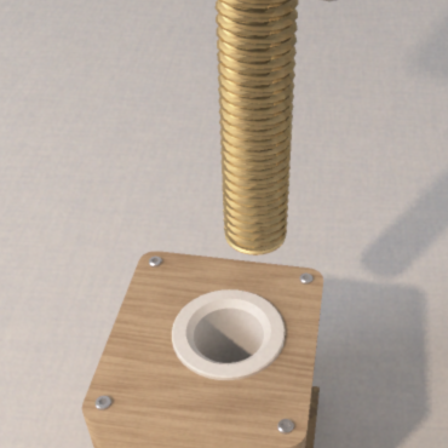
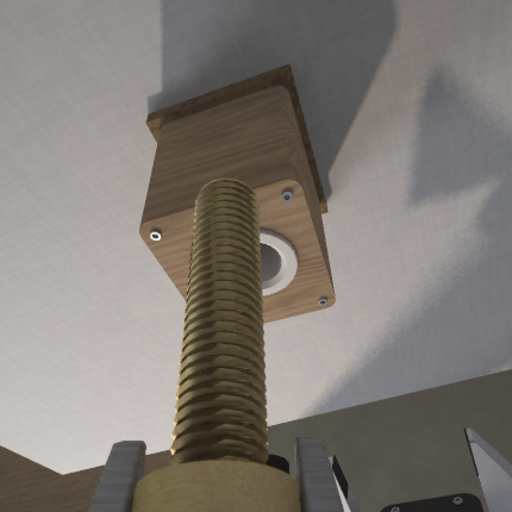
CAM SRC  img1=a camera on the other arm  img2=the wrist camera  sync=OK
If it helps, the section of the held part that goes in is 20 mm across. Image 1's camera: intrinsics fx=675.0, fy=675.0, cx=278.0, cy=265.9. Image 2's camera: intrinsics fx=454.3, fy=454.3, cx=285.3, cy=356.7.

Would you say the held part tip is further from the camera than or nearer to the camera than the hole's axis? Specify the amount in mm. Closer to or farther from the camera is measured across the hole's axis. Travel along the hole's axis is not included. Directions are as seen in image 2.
32 mm nearer

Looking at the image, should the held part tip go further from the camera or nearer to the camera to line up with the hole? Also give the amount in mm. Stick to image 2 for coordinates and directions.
32 mm further

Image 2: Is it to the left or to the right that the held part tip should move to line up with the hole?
Right

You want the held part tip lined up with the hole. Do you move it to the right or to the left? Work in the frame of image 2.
Right

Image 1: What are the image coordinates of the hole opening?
(228, 330)

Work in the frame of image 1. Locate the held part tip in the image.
(255, 235)

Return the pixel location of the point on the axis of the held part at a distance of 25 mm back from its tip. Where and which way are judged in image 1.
(255, 171)

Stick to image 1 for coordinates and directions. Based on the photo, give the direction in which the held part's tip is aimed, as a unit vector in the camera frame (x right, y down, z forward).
[-0.03, 0.70, 0.71]

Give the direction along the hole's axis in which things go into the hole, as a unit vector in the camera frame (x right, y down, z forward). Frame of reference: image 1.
[-0.03, 0.70, 0.71]

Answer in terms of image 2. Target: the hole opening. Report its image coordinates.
(255, 267)

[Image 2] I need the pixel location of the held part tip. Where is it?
(227, 204)

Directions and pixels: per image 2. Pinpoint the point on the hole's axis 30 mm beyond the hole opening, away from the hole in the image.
(256, 327)

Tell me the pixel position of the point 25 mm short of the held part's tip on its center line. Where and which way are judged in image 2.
(226, 258)

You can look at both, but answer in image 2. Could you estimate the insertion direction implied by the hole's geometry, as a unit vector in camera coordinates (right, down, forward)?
[-0.06, -0.80, 0.60]

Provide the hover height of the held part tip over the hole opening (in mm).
7

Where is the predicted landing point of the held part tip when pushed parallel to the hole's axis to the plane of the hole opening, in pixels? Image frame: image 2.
(228, 191)

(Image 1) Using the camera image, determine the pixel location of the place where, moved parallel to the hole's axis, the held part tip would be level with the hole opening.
(255, 251)
